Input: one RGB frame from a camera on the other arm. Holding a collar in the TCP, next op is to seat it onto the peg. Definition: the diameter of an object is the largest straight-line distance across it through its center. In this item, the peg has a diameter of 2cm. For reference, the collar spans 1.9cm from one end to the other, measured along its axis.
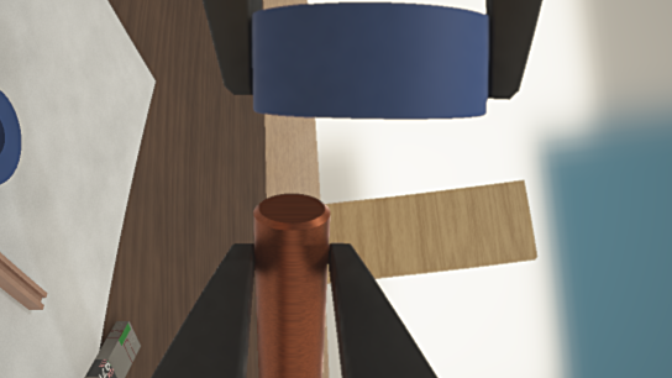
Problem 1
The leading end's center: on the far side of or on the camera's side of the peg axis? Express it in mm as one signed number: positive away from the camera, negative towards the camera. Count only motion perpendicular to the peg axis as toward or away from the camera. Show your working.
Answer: Leading end at (370, 110), peg at (292, 207)
Gap along the axis ≈ 33.7 mm
Pushed straight on, it lands at (360, 258)
Its miss has a component of 48.1 px towards the camera
Scale that way ≈ 2.02 px/mm
Offset = 48.1 / 2.02 = 23.8 mm
So: -23.8
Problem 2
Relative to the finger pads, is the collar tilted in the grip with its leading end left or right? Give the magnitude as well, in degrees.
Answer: 0 degrees
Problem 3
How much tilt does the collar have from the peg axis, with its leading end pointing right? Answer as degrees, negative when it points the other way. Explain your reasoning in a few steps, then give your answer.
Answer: Leading end at (370, 110)
10 mm back along its center line: (370, 59)
If it were straight, that would be at (372, 60)
The difference has a component of 1.2 px left
At about 5.16 px/mm, that's 1.2 / 5.16 = 0.2 mm
Its back end leans asin(0.2 / 10) = 1° that way, so its leading end points right
So: 1
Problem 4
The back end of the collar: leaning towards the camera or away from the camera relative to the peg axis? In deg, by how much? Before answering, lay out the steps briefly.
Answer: Leading end at (370, 110)
10 mm back along its center line: (370, 59)
If it were straight, that would be at (372, 60)
The difference has a component of 2.4 px away from the camera
At about 1.09 px/mm, that's 2.4 / 1.09 = 2.2 mm
Its back end leans asin(2.2 / 10) = 13° that way, so its leading end points towards the camera
So: away, 13 degrees
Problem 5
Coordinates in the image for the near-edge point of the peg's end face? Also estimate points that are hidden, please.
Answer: (289, 223)
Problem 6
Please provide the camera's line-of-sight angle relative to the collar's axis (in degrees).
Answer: 86 degrees
